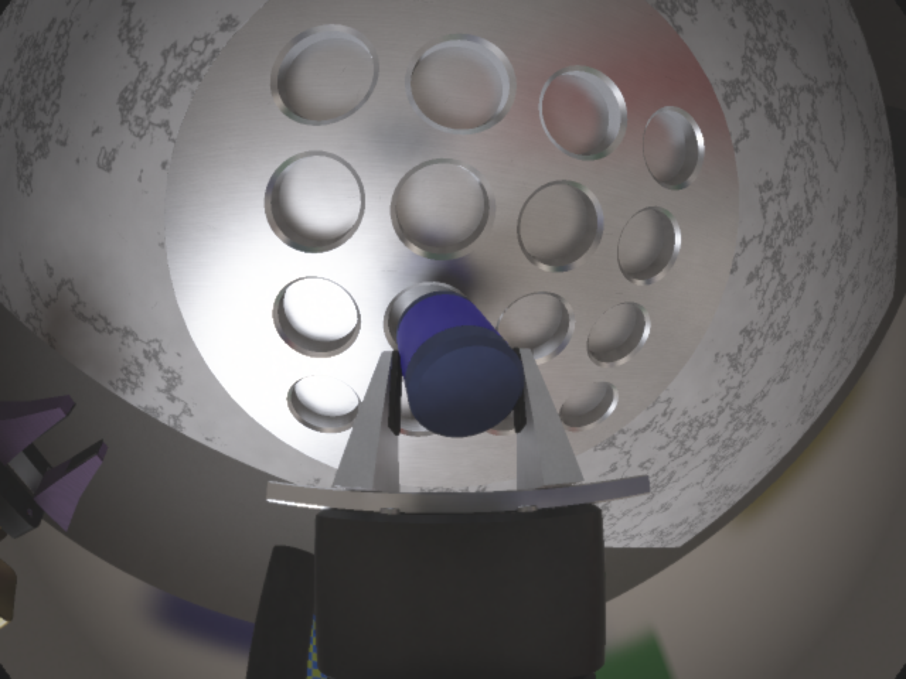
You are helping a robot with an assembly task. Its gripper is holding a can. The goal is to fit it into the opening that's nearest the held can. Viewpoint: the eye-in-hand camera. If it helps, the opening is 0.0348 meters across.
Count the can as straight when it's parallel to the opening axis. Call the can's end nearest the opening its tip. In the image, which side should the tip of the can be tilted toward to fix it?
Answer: Right
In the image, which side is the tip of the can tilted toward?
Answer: Left
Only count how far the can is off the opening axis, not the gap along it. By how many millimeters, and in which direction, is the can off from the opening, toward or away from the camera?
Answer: 2.4 mm toward the camera
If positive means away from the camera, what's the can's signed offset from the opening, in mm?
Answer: -2.4 mm
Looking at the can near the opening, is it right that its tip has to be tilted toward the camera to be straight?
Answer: Yes
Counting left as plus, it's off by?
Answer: -3.5 mm
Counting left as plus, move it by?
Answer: 3.5 mm
